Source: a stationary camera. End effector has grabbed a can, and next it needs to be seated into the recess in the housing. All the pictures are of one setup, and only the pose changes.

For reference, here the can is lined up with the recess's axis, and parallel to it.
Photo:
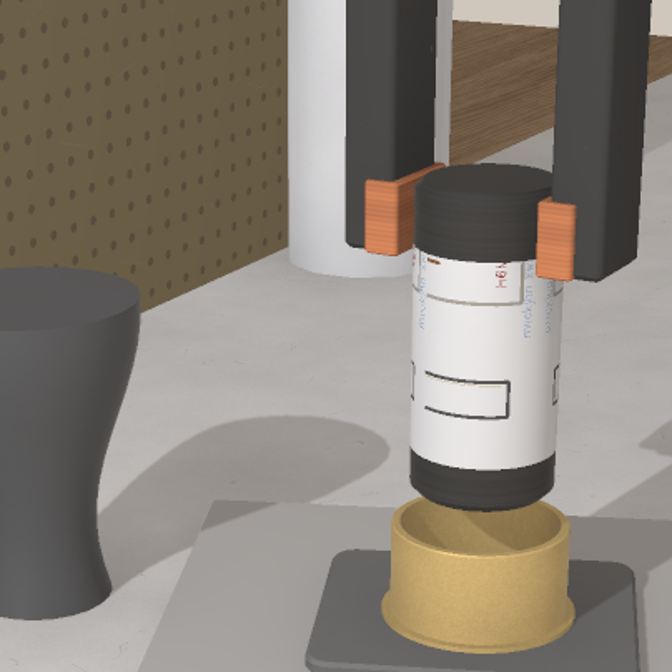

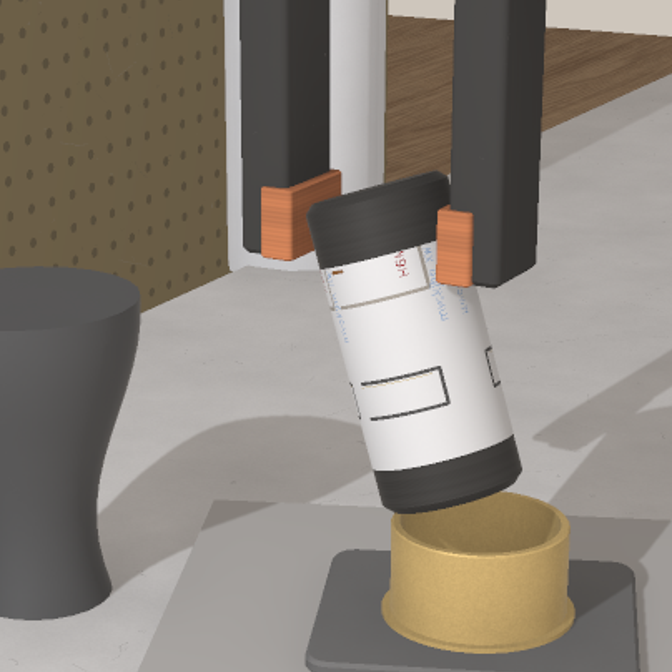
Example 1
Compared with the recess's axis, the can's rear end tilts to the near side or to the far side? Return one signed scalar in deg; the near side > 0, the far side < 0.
-11

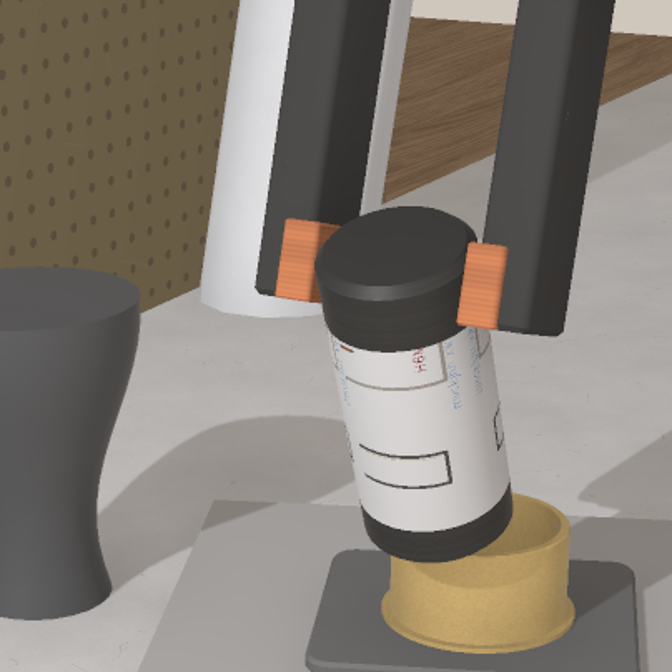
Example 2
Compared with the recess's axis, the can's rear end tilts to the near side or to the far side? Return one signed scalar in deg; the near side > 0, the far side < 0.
18

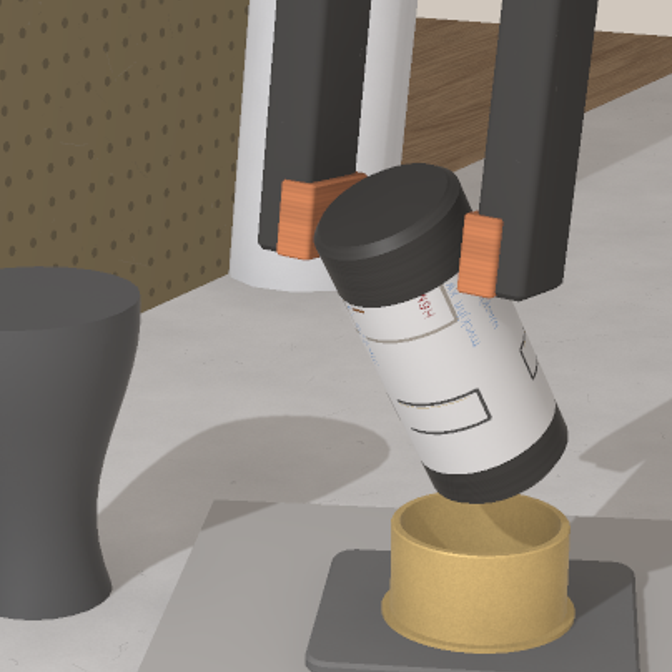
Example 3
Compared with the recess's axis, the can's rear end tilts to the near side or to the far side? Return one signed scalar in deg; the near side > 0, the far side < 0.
18

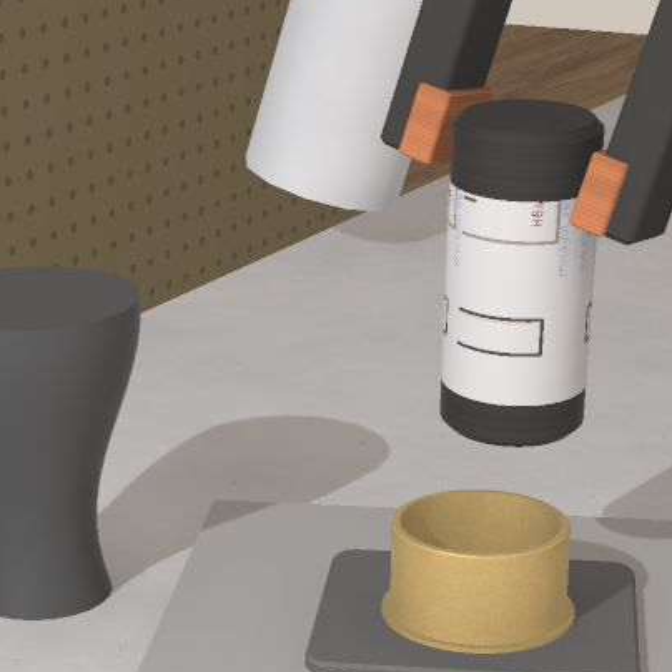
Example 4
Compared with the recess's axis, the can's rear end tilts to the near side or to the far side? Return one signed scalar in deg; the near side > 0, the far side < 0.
3

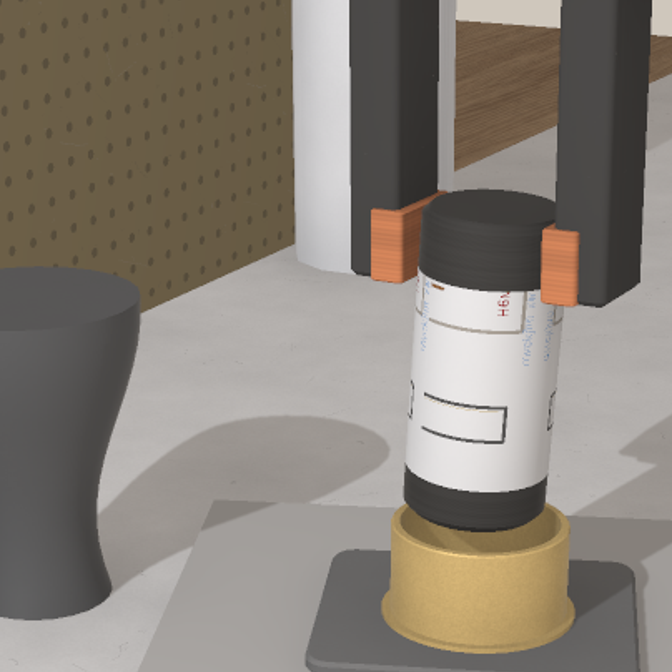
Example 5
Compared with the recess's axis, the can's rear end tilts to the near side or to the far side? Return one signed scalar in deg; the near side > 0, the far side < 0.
1

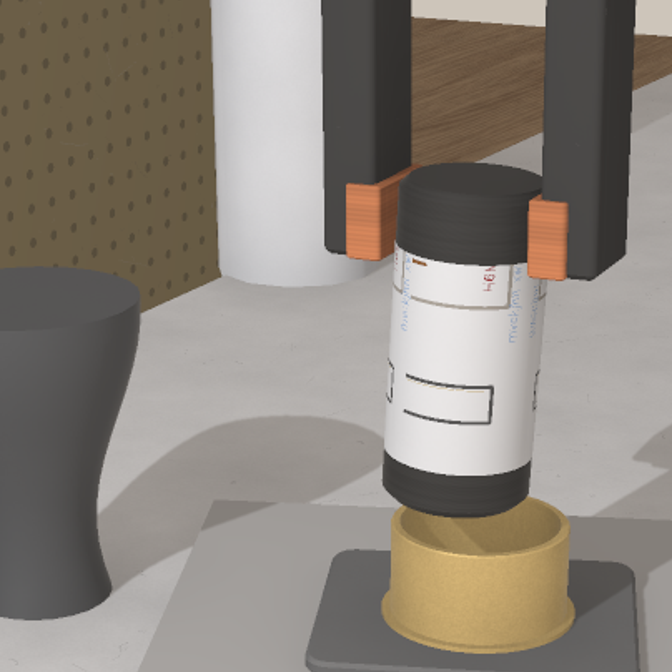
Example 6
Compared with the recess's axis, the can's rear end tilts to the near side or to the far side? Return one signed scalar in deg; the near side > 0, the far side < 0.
0

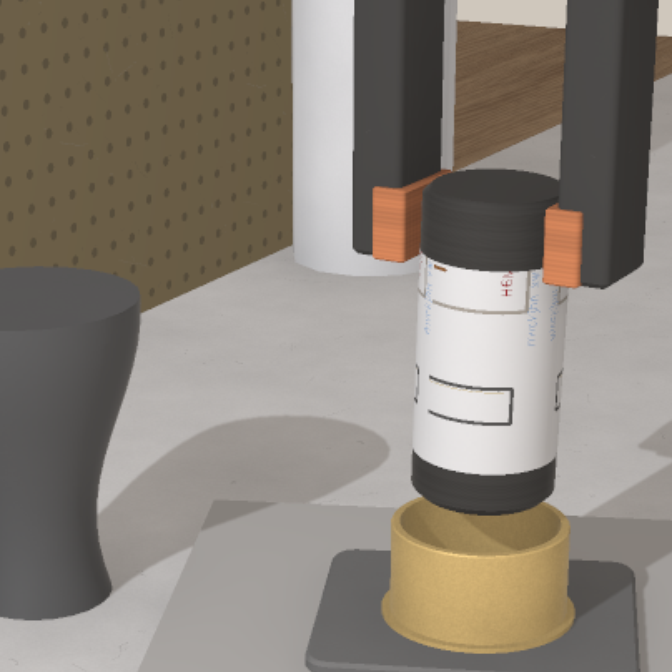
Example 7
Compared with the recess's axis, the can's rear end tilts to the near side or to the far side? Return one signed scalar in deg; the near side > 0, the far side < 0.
2
